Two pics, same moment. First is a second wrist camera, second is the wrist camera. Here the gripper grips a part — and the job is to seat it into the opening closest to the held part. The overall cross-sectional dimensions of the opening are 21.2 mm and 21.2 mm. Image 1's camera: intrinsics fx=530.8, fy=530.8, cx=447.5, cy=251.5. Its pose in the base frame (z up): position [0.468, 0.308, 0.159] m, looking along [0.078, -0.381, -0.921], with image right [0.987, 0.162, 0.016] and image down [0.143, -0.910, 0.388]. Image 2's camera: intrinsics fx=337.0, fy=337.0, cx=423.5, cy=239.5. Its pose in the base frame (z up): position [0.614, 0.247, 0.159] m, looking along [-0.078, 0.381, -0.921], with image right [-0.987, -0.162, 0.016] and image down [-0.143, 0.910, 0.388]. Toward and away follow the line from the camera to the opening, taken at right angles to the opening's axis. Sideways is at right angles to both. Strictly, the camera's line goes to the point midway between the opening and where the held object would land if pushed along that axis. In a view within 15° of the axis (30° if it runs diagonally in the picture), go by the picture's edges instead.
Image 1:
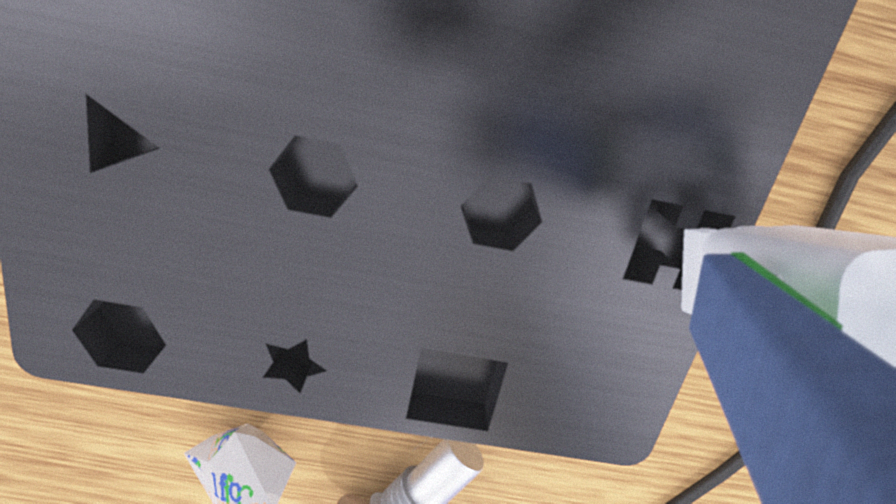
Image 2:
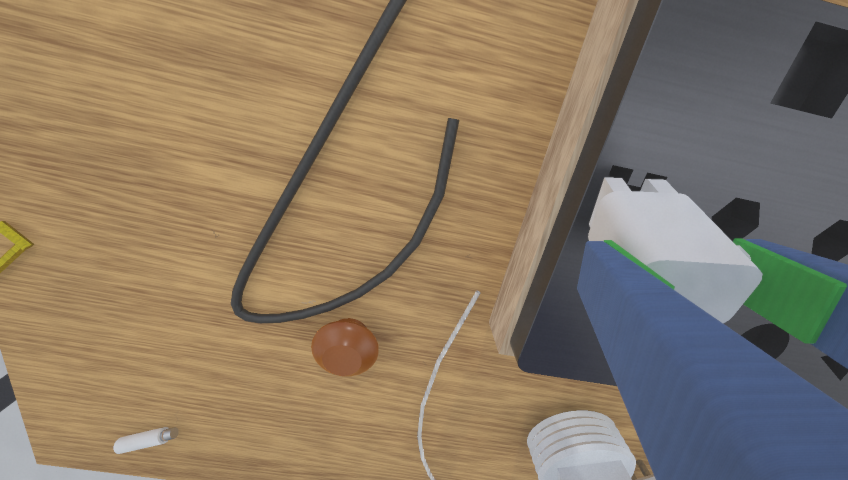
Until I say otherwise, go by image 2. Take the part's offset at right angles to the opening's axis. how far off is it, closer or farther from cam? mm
closer, 6.3 mm
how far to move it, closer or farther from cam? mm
farther, 6.3 mm
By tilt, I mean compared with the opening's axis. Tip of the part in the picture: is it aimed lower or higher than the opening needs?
higher
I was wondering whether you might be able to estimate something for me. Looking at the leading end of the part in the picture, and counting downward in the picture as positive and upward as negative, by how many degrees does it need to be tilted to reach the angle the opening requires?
+17°
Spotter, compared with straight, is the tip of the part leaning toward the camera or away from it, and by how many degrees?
Away from the camera, 2°
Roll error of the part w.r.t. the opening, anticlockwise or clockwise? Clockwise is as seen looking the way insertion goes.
anticlockwise
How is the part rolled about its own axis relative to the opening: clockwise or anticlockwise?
anticlockwise
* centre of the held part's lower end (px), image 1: (718, 267)
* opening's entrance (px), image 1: (677, 248)
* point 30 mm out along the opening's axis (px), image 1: (742, 308)
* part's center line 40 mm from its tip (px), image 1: (886, 311)
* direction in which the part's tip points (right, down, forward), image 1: [-0.16, -0.14, 0.98]
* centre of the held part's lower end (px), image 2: (624, 201)
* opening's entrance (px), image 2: (627, 199)
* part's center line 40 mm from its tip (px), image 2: (677, 284)
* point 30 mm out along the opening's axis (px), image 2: (687, 228)
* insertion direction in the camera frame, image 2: [-0.02, -0.39, 0.92]
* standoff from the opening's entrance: 8.1 mm
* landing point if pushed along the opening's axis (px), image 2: (611, 195)
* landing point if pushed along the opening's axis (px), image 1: (702, 253)
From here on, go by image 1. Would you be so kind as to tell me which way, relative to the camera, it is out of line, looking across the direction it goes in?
Away from the camera
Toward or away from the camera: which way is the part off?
Away from the camera
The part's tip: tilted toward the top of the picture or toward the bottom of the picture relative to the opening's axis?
down
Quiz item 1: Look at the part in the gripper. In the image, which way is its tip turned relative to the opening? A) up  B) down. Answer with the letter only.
B
